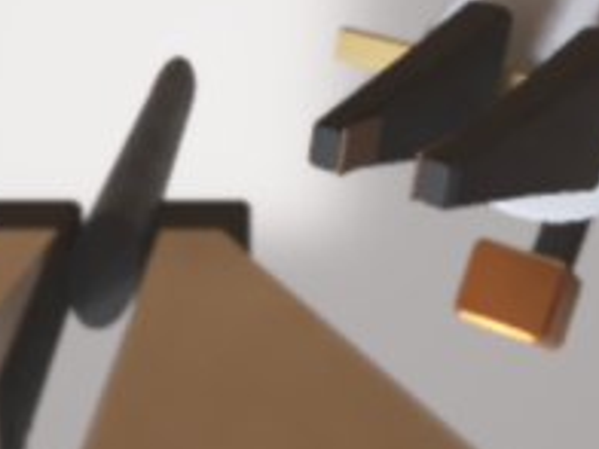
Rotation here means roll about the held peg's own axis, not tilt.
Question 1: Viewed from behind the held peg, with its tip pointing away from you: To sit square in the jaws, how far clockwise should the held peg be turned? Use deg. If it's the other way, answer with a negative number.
-12

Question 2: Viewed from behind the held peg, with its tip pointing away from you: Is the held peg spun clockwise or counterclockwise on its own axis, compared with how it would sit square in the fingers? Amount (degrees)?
Clockwise, 12°

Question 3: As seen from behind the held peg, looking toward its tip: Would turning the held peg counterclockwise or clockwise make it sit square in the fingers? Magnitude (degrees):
Counterclockwise, 12°

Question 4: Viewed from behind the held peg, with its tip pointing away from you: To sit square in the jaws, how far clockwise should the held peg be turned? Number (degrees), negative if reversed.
-12
